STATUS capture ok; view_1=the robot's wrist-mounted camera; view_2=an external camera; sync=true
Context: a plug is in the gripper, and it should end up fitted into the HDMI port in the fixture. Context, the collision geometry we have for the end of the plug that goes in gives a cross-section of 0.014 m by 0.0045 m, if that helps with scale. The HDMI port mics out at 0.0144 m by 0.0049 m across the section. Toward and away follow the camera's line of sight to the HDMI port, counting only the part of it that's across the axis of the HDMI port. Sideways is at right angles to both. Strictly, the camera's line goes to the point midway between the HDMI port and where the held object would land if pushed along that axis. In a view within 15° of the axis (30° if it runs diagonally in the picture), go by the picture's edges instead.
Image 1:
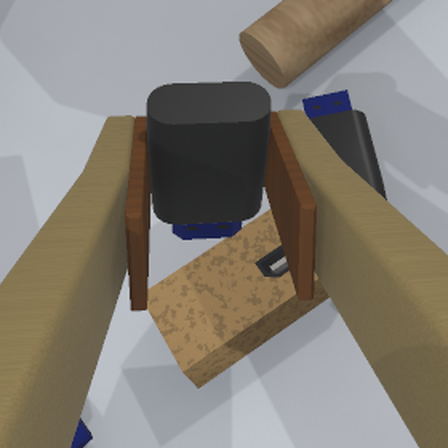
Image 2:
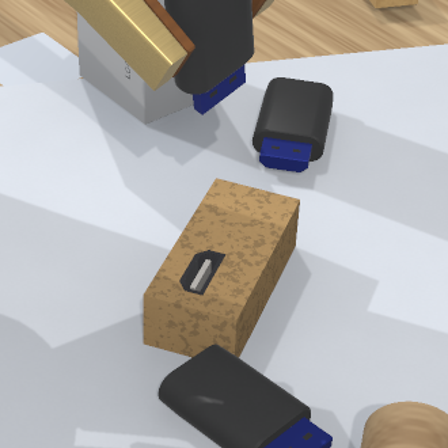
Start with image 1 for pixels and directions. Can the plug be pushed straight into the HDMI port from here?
No. Swing the plug's tail end 15 degrees left and 2 degrees towards the camera, pivoting on its bottom. Turn it 26 degrees counterclockwise, as seen from its tail end. Shift the plug 14.7 mm right and 5.7 mm away from the camera. Then push it straight in.
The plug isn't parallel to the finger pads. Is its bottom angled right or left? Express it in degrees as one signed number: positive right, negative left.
0
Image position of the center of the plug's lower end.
[206, 229]
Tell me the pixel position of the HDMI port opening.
[289, 255]
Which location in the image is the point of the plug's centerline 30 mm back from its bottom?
[208, 134]
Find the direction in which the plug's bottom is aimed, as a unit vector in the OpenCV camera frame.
[-0.06, 0.67, 0.74]
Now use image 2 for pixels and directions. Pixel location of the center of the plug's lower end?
[217, 94]
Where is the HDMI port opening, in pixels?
[200, 271]
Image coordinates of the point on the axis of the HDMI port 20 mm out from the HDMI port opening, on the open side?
[203, 205]
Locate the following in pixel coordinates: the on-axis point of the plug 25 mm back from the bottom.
[209, 13]
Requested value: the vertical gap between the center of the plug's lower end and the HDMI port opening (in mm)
40.2 mm
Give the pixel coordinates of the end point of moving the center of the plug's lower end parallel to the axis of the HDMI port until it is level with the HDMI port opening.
[211, 231]
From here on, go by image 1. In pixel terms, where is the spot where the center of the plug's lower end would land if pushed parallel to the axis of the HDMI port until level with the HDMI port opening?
[244, 298]
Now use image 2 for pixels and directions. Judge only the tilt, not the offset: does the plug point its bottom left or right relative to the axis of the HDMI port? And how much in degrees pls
Right, 6 degrees
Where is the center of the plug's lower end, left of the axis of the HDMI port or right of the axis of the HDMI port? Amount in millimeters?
Right, 2.2 mm
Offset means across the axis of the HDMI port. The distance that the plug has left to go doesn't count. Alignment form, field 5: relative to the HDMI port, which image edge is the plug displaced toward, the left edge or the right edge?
Right edge
